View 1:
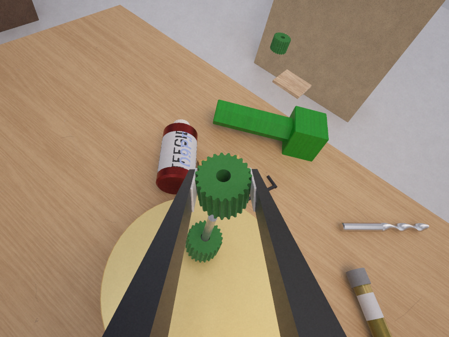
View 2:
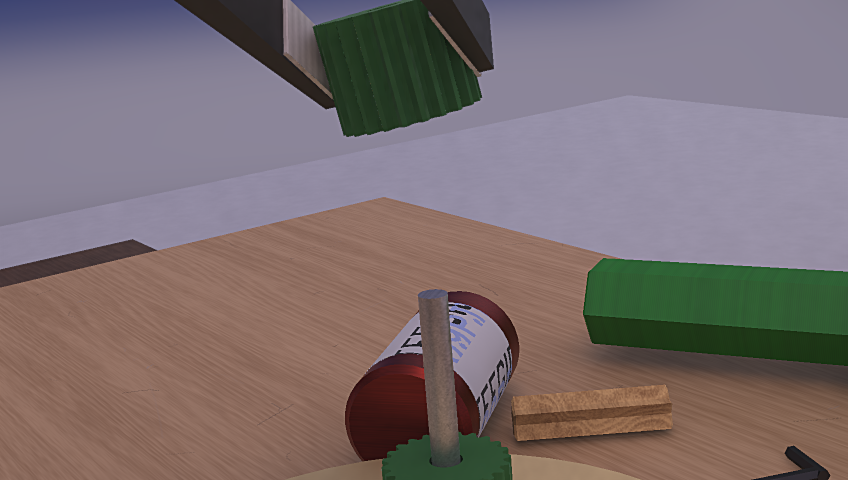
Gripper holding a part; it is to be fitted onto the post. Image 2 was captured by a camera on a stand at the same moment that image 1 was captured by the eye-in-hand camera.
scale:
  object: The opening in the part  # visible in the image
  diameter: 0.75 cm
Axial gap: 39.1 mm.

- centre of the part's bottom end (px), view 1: [223, 196]
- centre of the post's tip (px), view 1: [212, 217]
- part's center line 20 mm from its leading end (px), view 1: [223, 177]
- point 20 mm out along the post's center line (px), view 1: [217, 204]
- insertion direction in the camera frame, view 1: [-0.19, 0.55, 0.81]
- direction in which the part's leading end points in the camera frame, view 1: [0.00, 0.55, 0.83]
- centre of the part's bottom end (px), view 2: [412, 115]
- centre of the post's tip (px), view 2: [432, 293]
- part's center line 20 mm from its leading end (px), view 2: [386, 18]
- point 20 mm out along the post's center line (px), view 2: [425, 202]
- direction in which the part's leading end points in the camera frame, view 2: [0.26, 0.94, 0.22]
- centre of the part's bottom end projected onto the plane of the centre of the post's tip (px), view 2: [427, 300]
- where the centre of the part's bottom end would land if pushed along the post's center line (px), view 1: [212, 223]
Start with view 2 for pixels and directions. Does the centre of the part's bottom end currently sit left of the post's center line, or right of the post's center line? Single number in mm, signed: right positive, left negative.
-1.1
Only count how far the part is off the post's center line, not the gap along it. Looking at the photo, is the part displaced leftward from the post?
Yes
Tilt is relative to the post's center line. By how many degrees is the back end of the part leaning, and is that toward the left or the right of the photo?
11°, toward the left.
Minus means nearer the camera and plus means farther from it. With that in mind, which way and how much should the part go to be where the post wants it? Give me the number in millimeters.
+4.3 mm
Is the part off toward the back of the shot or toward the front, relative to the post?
Toward the front
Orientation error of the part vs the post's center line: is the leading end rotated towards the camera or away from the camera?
towards
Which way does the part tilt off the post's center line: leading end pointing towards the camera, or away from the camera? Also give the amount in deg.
towards, 3°
